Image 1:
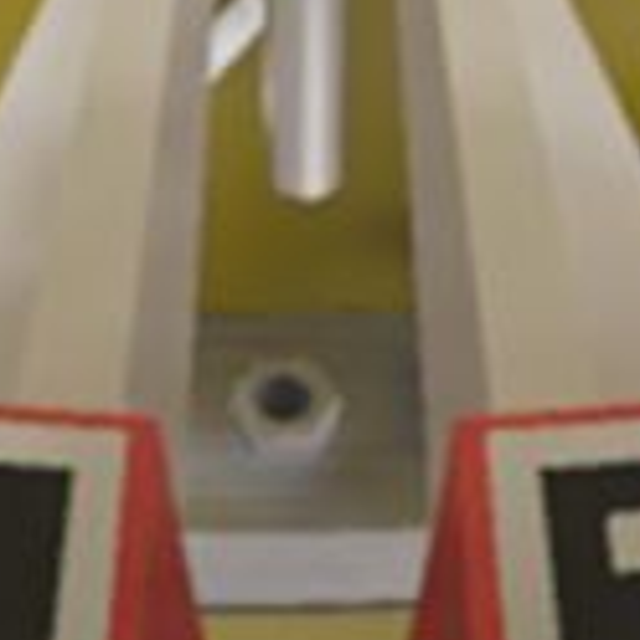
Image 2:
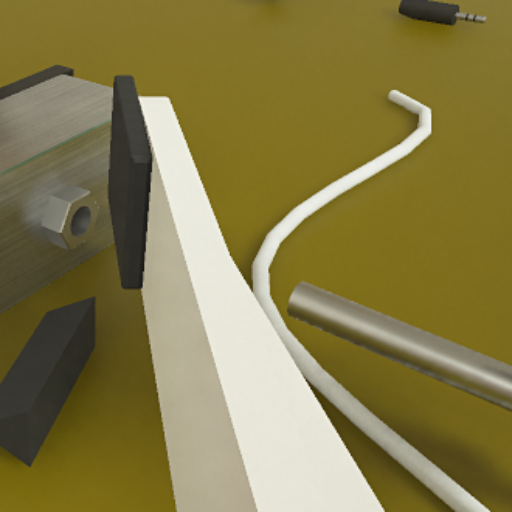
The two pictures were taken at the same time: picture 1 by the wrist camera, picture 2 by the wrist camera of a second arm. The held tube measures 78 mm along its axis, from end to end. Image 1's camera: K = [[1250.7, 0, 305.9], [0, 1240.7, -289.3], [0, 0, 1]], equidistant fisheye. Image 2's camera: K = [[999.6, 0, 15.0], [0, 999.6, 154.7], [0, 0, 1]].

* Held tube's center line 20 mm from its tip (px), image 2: [380, 333]
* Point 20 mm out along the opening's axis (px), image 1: [282, 337]
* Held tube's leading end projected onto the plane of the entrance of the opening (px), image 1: [303, 420]
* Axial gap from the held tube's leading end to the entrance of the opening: 67 mm
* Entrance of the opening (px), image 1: [283, 398]
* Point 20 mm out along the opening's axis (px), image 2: [139, 244]
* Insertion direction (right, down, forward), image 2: [-0.74, -0.26, 0.62]

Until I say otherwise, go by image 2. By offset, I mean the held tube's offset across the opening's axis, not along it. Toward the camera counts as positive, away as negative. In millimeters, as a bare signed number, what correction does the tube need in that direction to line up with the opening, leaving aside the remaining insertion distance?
-5

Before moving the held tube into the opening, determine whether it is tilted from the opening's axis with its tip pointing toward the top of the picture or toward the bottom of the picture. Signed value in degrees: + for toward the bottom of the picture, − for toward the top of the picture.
-1

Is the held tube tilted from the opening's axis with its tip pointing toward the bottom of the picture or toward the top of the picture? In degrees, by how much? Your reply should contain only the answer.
1° up
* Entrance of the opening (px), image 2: [80, 221]
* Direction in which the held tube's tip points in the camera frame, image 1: [0.00, 0.87, 0.49]
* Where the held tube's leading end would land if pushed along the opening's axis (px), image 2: [73, 212]
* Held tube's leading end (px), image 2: [296, 298]
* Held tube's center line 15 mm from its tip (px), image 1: [306, 76]

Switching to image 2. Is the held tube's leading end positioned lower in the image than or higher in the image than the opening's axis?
Higher

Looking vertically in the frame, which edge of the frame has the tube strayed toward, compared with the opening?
The top edge
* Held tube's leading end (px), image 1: [306, 167]

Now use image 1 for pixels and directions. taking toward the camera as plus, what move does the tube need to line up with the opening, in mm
-4 mm

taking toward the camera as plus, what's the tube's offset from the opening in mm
+4 mm
